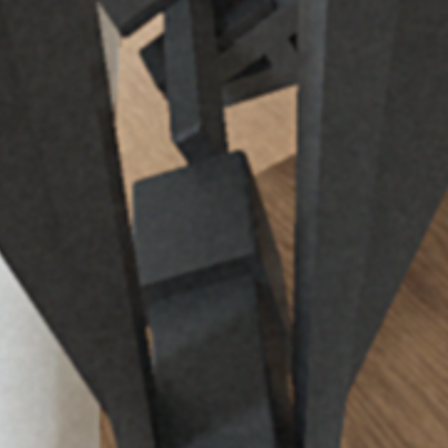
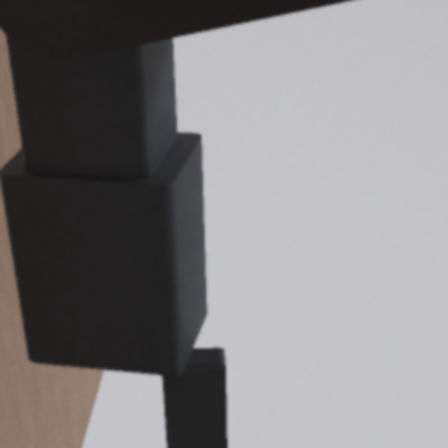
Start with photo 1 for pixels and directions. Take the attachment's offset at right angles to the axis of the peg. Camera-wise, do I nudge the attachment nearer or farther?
nearer
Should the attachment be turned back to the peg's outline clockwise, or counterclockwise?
counterclockwise
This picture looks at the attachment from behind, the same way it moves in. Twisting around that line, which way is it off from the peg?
Clockwise.
